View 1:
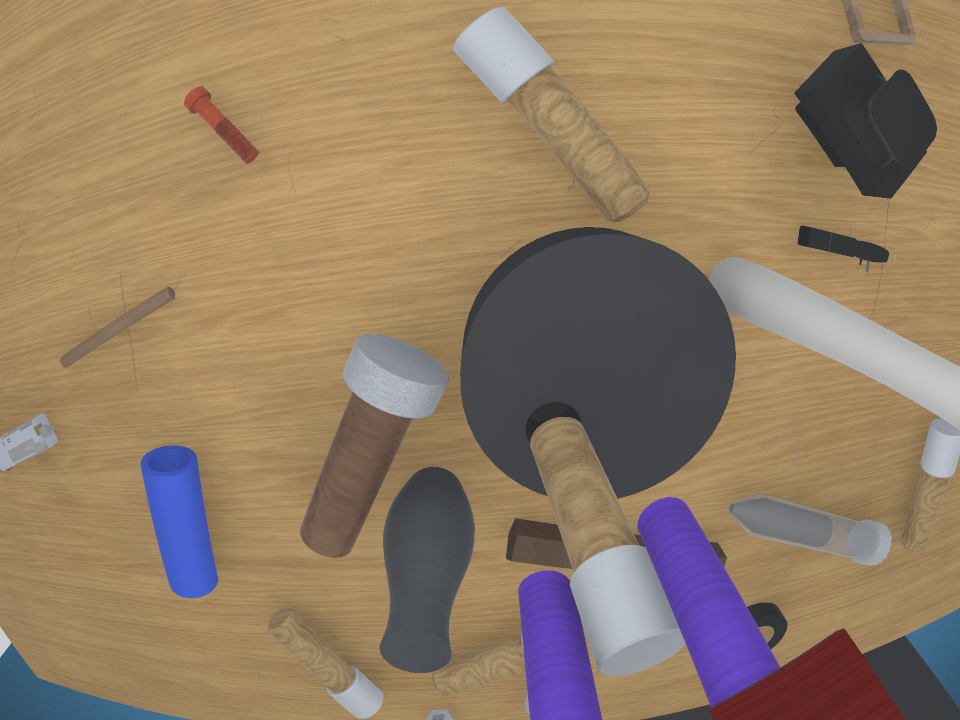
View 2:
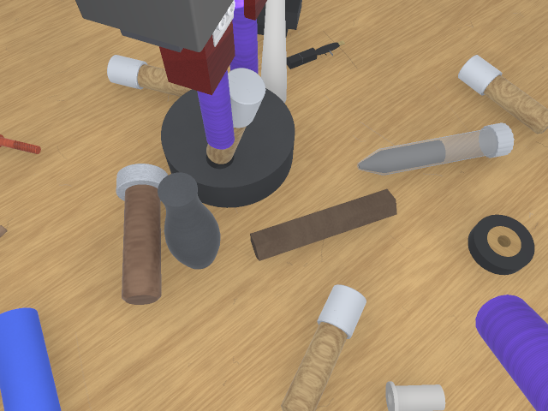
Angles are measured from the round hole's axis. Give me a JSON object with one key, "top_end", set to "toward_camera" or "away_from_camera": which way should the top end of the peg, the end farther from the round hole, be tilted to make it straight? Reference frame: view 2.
{"top_end": "away_from_camera"}

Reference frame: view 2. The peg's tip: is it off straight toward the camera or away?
Away, by 10°.

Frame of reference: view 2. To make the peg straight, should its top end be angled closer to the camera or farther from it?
It should be angled farther from the camera.

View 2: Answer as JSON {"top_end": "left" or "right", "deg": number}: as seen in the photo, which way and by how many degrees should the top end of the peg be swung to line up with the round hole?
{"top_end": "left", "deg": 14}
